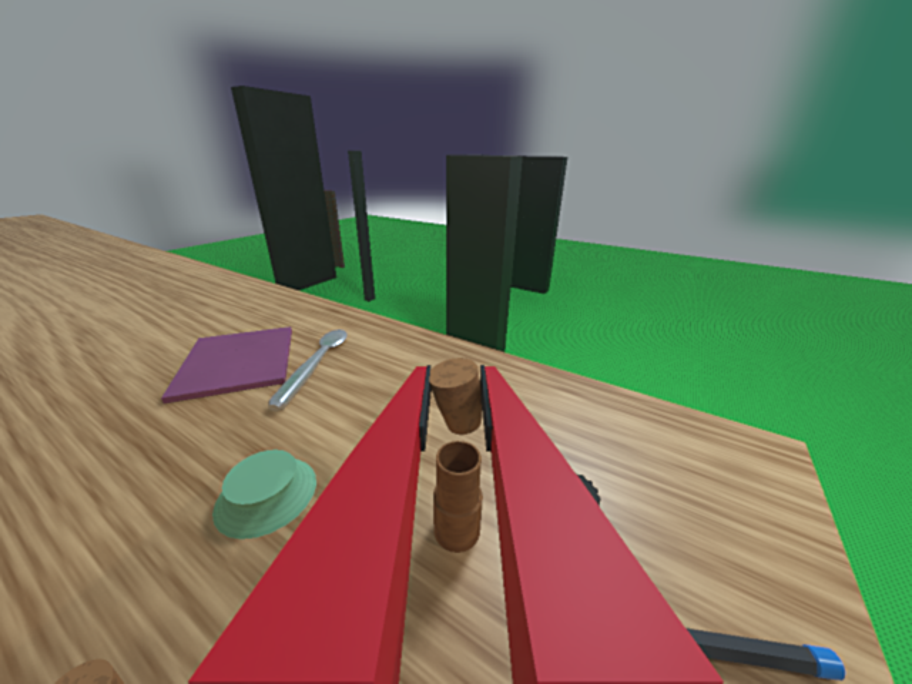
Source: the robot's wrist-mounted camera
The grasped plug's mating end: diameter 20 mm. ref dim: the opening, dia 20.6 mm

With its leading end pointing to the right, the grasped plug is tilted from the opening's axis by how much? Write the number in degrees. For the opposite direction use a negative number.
11.4
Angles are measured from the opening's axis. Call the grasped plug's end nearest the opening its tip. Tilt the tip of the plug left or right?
Left
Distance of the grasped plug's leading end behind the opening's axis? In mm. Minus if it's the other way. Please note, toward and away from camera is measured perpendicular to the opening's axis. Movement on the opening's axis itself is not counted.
-7.5
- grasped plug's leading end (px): (464, 422)
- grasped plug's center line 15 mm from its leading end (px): (458, 395)
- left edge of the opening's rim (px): (438, 455)
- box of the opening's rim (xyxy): [438, 441, 479, 472]
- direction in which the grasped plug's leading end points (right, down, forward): [0.19, 0.87, 0.45]
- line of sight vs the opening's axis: 43.6°
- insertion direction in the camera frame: [-0.01, 0.89, 0.45]
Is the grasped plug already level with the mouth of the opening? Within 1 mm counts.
no
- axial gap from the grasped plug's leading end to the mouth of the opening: 29.2 mm
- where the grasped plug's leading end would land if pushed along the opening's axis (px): (463, 468)
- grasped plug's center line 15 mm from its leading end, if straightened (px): (465, 395)
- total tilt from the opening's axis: 11.4°
